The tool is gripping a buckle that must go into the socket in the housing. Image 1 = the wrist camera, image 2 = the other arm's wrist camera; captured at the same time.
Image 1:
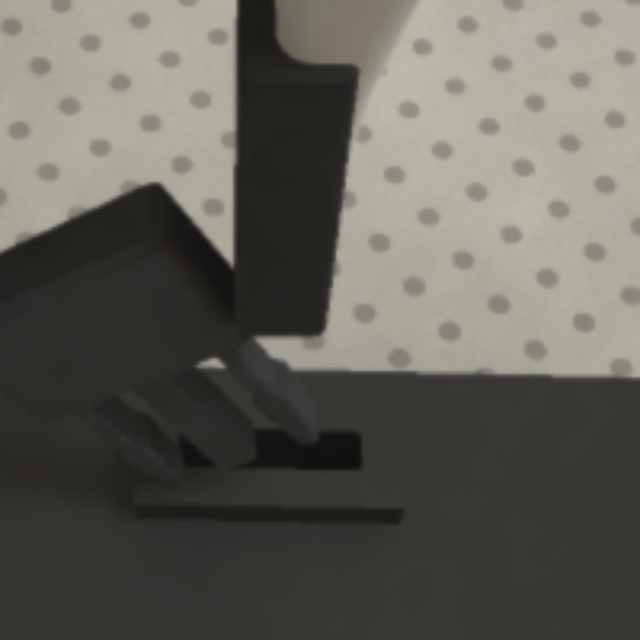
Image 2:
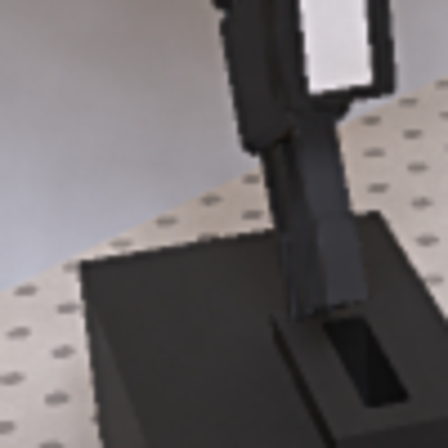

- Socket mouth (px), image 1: [270, 449]
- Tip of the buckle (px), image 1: [240, 448]
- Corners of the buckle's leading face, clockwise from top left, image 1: [166, 455], [315, 402], [319, 440], [168, 492]
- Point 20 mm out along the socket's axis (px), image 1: [285, 345]
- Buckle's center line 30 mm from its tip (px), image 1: [77, 296]
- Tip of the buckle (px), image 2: [328, 310]
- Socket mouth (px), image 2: [364, 360]
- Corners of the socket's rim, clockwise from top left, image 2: [319, 322], [363, 314], [412, 400], [366, 409]
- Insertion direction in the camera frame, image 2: [0.01, 0.89, 0.45]
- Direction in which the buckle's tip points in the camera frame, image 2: [0.19, 0.98, -0.06]
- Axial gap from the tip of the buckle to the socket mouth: 5.0 mm
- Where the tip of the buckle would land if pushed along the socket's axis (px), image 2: [331, 350]
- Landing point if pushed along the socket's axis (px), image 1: [237, 470]

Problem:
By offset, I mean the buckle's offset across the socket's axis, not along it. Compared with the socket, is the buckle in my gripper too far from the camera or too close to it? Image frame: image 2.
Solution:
It's too far from the camera.

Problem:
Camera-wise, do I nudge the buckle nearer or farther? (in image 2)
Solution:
nearer

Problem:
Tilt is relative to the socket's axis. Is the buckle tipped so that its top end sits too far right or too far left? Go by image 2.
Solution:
left

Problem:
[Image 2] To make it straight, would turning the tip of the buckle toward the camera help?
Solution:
No

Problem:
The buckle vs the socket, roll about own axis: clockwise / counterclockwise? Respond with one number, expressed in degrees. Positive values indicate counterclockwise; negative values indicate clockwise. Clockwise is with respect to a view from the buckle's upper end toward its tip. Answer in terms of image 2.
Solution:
4

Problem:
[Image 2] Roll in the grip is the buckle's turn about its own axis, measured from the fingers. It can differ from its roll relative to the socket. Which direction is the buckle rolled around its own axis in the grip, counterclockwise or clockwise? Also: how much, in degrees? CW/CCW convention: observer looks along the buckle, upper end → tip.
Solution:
Counterclockwise, 4 deg

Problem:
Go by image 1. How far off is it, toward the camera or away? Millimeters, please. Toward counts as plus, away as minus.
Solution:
+3.2 mm

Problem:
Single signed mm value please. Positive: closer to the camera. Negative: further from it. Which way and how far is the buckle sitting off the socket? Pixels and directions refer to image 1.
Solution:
3.2
